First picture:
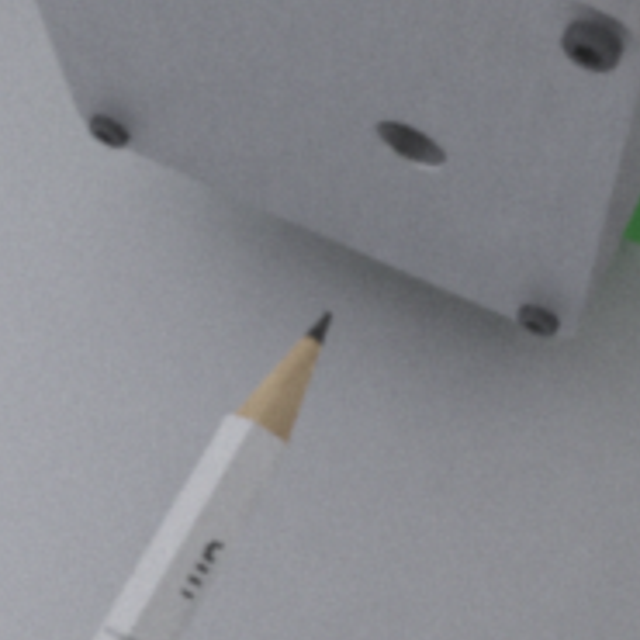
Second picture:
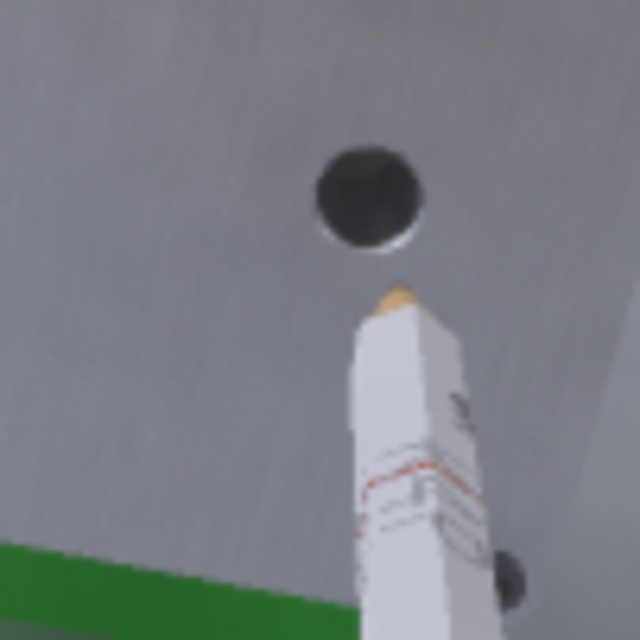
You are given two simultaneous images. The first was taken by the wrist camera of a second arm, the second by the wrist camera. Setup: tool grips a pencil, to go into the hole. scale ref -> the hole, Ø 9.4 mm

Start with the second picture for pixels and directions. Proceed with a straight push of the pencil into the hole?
No. Swing the pencil's rear end 2.5 deg to the right, pivoting on its leading end. Move the pencil 1 mm to the left. Then guide it straight in.
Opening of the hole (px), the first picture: (409, 146)
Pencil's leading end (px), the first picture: (329, 313)
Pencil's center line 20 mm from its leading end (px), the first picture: (246, 454)
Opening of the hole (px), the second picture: (369, 199)
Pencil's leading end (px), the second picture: (397, 287)
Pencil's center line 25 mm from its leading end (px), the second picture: (407, 392)
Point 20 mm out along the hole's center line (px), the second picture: (385, 269)
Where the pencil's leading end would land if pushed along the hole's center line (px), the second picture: (377, 202)
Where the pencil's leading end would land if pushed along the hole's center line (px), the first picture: (415, 148)
